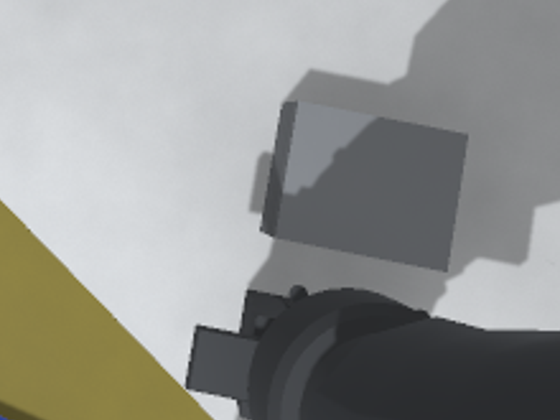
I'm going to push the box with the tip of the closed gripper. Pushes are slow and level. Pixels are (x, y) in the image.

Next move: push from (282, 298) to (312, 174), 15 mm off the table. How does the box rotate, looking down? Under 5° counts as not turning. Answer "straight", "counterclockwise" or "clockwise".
clockwise
